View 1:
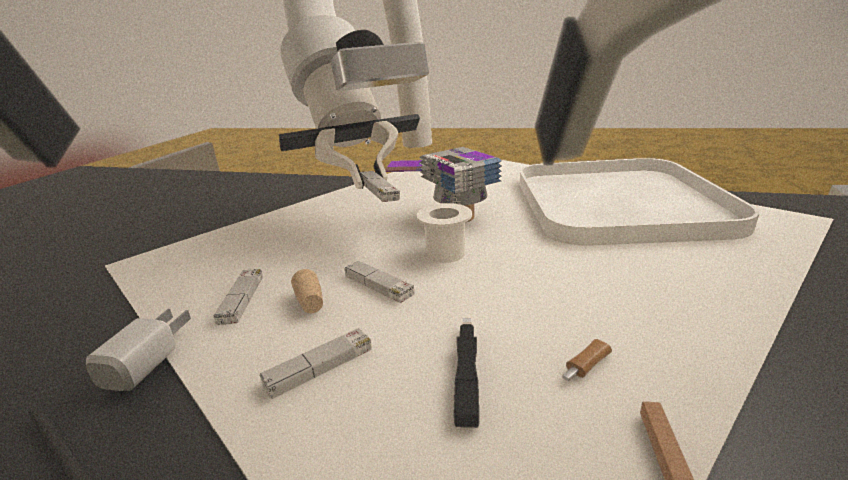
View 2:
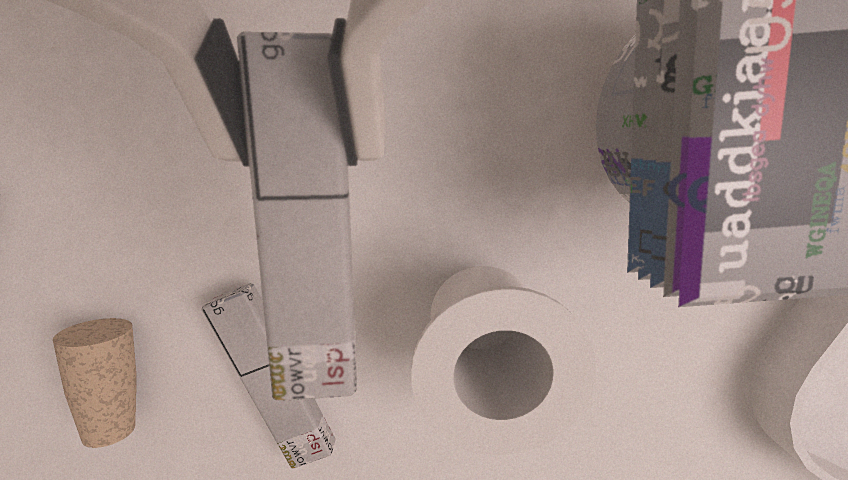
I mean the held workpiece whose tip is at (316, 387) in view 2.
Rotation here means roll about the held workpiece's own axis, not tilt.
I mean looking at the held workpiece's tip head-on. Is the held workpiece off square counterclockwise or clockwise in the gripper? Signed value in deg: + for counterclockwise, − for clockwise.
-6
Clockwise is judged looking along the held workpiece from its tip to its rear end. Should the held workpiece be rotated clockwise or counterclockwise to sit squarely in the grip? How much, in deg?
6° counterclockwise
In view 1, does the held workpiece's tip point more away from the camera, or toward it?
toward
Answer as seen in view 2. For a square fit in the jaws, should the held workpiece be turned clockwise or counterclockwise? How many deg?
6° clockwise
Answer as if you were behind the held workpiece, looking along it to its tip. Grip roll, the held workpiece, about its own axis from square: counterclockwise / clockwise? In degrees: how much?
6° counterclockwise
